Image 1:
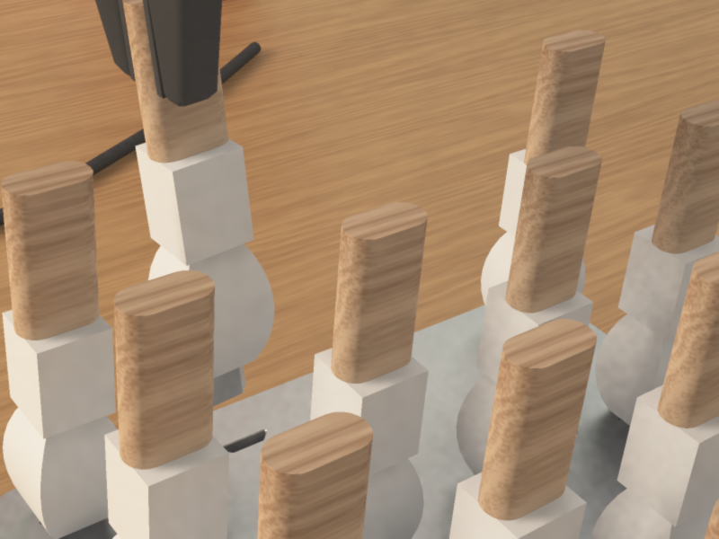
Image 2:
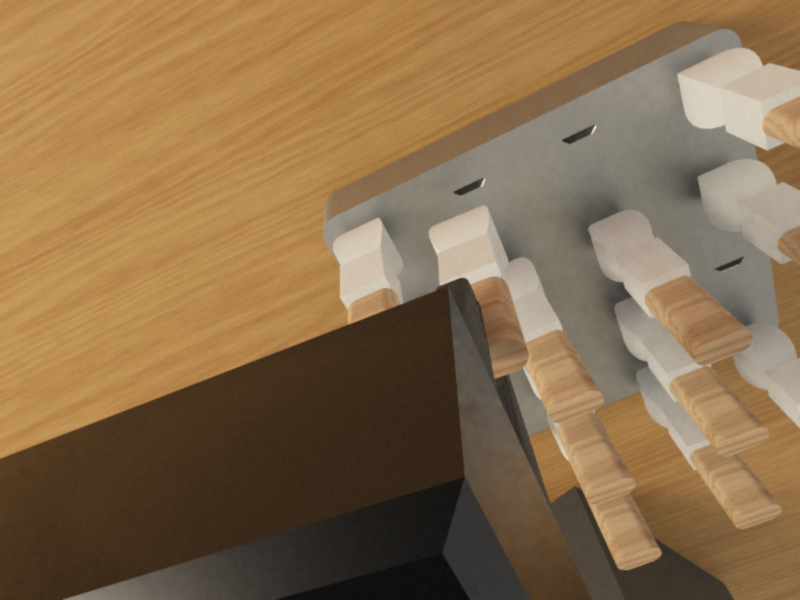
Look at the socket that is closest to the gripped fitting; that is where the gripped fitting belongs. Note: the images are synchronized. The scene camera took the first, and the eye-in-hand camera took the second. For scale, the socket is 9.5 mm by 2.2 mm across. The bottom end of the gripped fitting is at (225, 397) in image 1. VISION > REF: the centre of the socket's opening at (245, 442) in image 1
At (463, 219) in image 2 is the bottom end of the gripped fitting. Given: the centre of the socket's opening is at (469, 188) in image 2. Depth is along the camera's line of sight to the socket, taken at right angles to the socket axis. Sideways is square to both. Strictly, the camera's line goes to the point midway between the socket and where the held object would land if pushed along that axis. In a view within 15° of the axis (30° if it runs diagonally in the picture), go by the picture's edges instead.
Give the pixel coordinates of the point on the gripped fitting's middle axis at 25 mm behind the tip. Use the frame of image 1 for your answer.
(206, 267)
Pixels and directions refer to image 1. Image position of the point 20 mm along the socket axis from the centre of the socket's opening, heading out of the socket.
(248, 349)
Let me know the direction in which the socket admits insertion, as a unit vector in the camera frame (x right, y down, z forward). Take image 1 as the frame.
[-0.07, 0.83, 0.55]
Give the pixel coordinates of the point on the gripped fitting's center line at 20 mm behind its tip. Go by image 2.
(468, 247)
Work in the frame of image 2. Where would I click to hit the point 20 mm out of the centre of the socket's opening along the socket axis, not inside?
(485, 215)
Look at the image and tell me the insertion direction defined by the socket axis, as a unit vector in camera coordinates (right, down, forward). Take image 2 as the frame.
[-0.09, -0.51, 0.85]
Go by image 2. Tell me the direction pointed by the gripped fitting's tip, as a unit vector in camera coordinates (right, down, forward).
[0.04, -0.46, 0.89]
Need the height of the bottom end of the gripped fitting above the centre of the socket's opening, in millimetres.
13.3
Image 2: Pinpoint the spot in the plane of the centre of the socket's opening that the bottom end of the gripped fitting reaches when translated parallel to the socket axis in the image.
(454, 201)
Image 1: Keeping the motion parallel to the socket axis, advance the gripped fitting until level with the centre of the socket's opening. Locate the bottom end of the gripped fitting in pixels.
(223, 459)
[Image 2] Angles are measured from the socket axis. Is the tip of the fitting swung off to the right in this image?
Yes.
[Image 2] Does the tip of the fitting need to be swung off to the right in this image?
No.
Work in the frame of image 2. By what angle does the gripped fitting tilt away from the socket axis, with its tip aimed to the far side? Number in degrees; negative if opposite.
7
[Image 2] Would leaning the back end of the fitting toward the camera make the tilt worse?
Yes
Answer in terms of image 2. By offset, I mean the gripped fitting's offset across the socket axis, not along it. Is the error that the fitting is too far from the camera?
Yes
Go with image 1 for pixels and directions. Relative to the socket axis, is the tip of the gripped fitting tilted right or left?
Right
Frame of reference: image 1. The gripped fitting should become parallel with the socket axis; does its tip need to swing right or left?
Left
